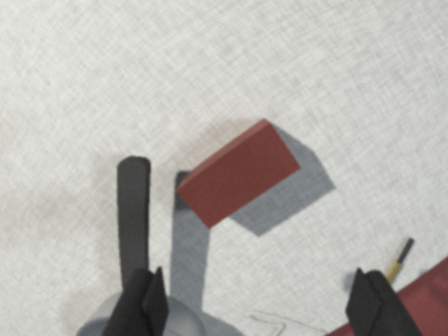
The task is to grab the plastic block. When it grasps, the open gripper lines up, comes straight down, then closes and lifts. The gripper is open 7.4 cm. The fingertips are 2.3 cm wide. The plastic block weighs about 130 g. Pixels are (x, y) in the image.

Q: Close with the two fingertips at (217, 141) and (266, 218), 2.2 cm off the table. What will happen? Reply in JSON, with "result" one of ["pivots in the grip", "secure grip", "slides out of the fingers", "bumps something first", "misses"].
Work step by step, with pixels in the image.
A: Way in: clear.
The fingers overlap it by 2.3 cm from their tips.
Width at the pads: 3.8 cm
Once gripped, the pads press on it head-on.
Weight: about 130 g
Center of mass: (237, 170), 0.1 cm horizontally from the middle of where it's gripped
The pads can hold that.
Answer: {"result": "secure grip"}
